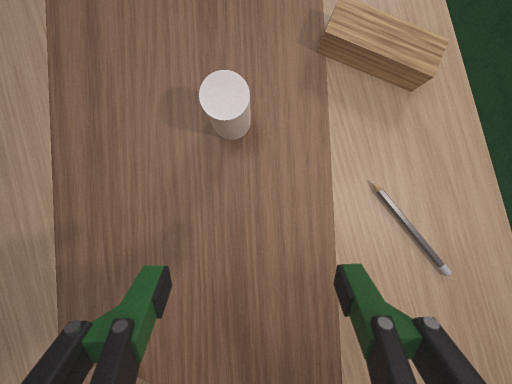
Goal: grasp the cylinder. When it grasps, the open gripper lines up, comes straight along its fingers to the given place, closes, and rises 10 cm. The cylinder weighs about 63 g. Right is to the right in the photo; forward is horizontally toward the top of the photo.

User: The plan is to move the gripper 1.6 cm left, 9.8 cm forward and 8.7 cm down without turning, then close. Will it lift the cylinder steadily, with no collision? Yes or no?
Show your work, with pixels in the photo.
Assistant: Open fingertips: [185, 110] and [279, 110]
Their height above the table: 5.7 cm
Way in: clear.
The fingers overlap it by 1.5 cm from their tips.
Width at the pads: 3.5 cm
Once gripped, the pads press on it about 15° from head-on.
Weight: about 63 g
Center of mass: [228, 110]
The pads can hold that.
Answer: Yes
